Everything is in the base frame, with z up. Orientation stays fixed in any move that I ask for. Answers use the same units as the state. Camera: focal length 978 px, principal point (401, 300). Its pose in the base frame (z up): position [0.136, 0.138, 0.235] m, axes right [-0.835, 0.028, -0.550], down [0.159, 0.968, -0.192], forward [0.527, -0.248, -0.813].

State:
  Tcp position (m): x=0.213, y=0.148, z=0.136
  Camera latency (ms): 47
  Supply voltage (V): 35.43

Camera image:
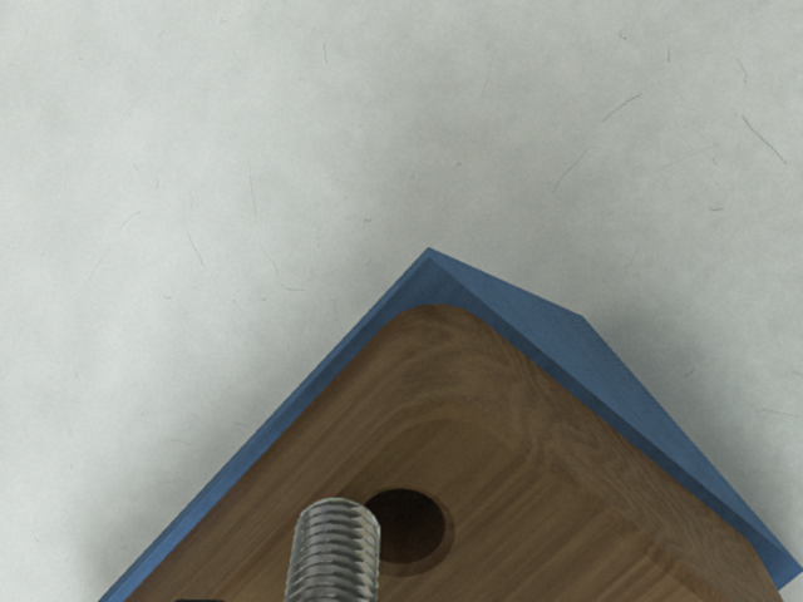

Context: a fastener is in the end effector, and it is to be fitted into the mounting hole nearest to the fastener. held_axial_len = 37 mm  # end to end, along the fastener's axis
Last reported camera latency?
47 ms
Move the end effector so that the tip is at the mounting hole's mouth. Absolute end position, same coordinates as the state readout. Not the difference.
x=0.207, y=0.149, z=0.129
